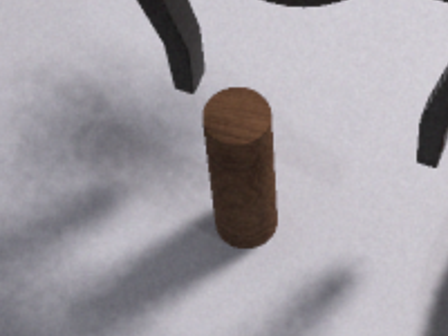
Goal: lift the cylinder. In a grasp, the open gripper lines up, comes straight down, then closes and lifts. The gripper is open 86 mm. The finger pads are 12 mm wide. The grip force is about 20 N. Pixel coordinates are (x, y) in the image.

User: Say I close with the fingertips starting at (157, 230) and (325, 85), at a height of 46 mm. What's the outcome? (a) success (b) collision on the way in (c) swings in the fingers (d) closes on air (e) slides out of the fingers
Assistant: a
